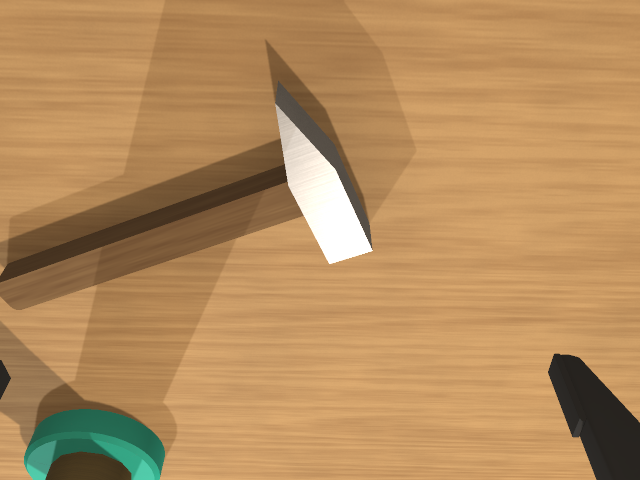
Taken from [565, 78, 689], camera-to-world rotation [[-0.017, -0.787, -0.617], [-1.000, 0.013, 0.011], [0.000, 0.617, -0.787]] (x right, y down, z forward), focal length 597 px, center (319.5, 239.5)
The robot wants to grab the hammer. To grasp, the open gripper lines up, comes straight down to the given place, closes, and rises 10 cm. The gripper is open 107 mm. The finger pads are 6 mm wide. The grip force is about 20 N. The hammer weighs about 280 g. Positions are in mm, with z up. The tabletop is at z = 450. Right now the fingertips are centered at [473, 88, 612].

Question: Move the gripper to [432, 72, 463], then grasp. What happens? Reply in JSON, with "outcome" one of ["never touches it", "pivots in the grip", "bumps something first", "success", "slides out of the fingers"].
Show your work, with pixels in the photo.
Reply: Open fingertips: [217, 160] and [462, 157]
Their height above the table: 13 mm
Way in: clear.
The fingers overlap it by 9 mm from their tips.
Width at the pads: 21 mm
Once gripped, the pads press on it about 10° from head-on.
Weight: about 280 g
Center of mass: [301, 195], 21 mm horizontally from the middle of where it's gripped
The pads can hold that.
Answer: {"outcome": "success"}
